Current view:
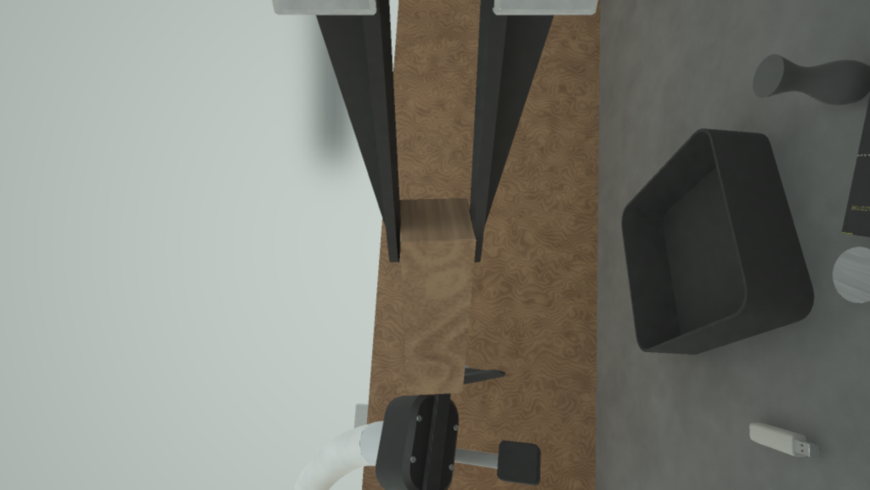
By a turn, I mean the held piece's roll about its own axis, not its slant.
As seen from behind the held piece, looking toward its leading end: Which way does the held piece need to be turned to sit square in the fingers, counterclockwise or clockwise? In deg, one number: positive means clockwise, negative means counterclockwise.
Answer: 4

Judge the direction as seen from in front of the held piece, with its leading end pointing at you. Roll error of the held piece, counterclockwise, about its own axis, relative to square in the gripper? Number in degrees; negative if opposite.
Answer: -4

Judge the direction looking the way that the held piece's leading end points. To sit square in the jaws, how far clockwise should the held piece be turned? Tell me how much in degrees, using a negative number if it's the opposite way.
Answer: 4
